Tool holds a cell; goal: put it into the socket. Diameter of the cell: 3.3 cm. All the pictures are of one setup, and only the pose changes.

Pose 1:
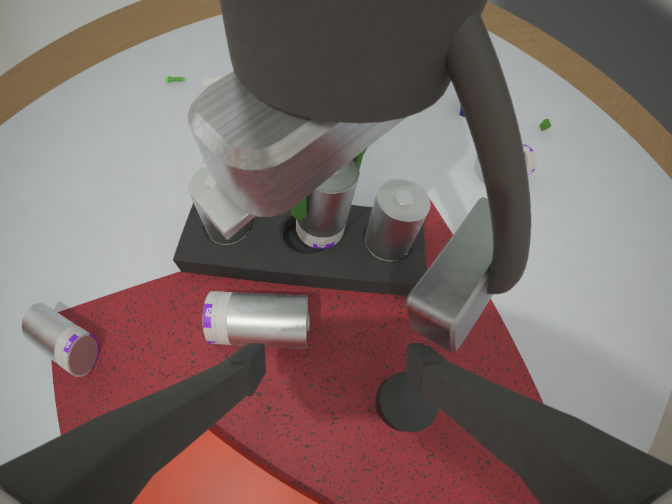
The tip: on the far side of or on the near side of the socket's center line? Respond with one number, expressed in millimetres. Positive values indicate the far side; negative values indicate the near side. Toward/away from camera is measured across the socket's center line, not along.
1.2
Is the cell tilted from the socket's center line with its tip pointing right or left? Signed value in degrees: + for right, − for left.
-3
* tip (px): (320, 227)
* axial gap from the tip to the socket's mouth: 1.9 mm

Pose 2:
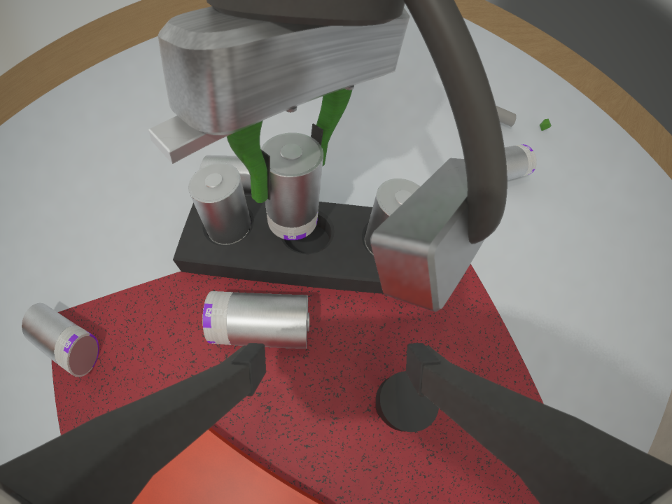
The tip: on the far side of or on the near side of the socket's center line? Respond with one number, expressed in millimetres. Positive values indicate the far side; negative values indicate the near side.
2.0
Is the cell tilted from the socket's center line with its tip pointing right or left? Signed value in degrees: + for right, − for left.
-1
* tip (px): (292, 219)
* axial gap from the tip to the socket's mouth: 11.2 mm
